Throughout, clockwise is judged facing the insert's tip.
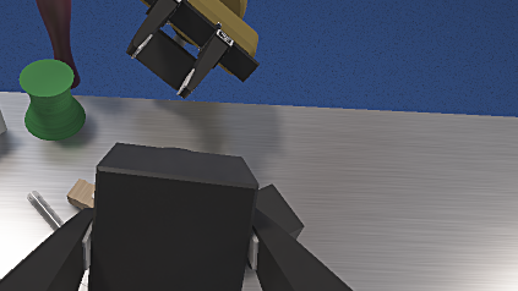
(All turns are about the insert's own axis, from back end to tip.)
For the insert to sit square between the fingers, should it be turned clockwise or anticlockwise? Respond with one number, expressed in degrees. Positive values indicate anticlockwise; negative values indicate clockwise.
-6
